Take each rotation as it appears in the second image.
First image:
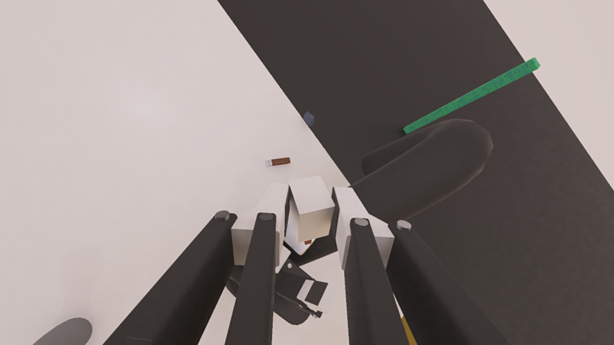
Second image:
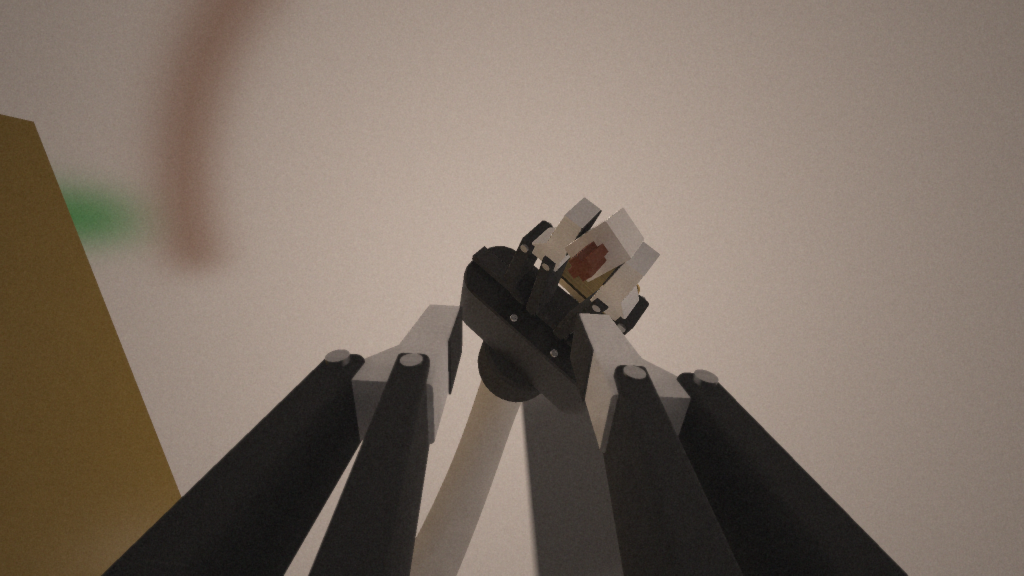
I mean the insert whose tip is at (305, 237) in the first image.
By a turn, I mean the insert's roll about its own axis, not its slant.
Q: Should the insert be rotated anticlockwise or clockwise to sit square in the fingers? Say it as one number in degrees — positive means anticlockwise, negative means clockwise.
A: 19

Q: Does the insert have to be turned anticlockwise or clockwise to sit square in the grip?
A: Anticlockwise
